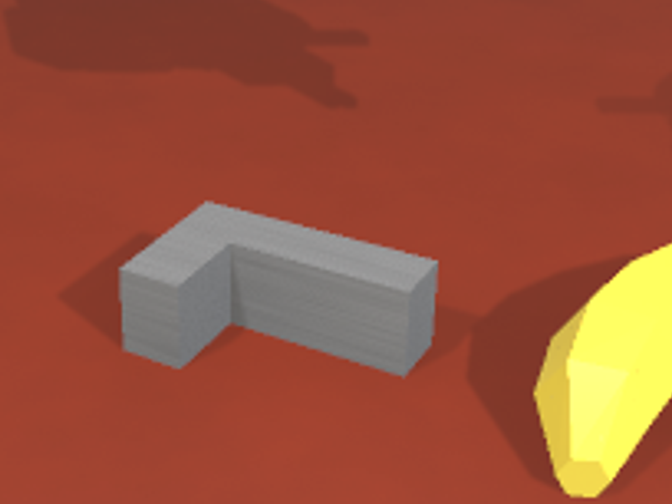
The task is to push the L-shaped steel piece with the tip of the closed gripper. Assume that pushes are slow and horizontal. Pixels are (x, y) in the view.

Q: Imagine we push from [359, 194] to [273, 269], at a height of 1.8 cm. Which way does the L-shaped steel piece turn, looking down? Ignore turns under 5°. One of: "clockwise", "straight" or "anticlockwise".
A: straight
